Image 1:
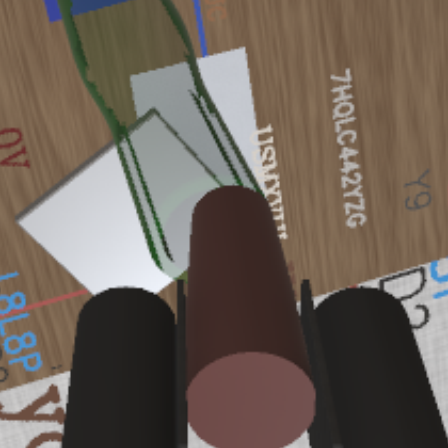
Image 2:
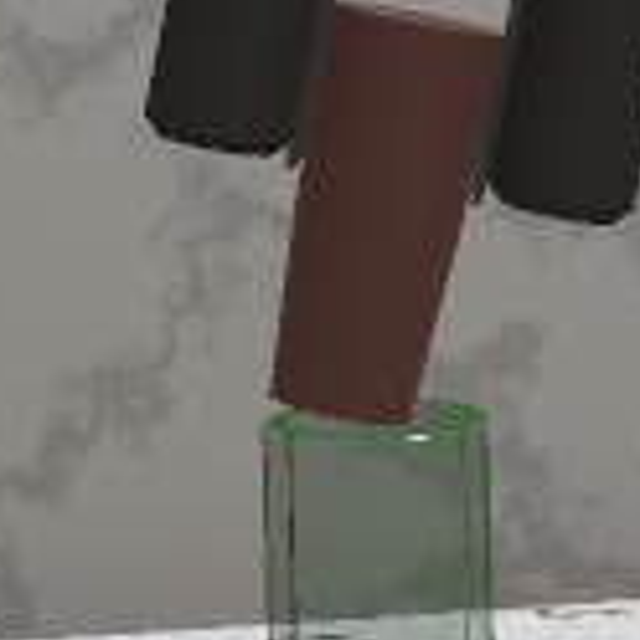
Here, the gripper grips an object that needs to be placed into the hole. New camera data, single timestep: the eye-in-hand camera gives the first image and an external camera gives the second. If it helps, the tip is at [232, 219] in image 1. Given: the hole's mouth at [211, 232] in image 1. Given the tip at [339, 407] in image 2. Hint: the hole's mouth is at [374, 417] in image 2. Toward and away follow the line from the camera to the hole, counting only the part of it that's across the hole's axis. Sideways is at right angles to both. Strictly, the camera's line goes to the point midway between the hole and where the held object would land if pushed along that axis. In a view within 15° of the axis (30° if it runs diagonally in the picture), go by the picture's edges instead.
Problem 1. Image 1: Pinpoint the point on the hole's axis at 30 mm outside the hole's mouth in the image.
[272, 374]
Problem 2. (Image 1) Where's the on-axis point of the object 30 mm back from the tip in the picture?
[247, 370]
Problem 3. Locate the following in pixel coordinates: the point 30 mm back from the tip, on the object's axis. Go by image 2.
[406, 76]
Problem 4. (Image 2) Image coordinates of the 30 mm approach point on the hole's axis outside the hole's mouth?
[365, 84]
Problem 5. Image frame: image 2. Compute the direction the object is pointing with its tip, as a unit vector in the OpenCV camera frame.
[-0.20, 0.98, 0.00]
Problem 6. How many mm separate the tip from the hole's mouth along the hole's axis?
2 mm
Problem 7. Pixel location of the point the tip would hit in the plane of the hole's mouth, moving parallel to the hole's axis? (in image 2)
[340, 424]
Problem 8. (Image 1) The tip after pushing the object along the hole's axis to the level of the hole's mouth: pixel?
[229, 214]
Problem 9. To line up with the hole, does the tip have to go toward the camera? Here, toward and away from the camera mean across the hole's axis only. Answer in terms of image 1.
no
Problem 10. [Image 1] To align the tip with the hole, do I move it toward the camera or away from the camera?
away
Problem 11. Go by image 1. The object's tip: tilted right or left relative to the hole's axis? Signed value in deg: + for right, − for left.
12
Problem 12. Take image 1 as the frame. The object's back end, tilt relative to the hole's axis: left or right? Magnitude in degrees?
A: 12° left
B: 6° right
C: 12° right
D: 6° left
A
